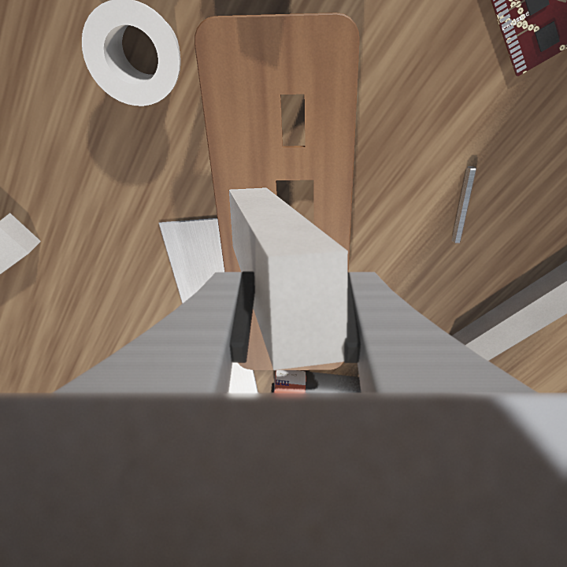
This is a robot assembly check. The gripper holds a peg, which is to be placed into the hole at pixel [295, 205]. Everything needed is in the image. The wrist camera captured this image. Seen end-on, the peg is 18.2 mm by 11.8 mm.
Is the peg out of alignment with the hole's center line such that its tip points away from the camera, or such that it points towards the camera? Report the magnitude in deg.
Away, 18°
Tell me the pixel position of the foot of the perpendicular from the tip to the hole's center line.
(293, 245)
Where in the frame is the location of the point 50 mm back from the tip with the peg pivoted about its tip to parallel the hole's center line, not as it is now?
(227, 313)
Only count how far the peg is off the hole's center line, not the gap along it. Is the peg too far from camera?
No
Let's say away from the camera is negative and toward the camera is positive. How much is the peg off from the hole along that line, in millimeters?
+8.0 mm
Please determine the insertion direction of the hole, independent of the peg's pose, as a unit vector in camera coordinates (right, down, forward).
[0.02, -0.56, 0.83]
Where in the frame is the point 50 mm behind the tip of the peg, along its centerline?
(274, 256)
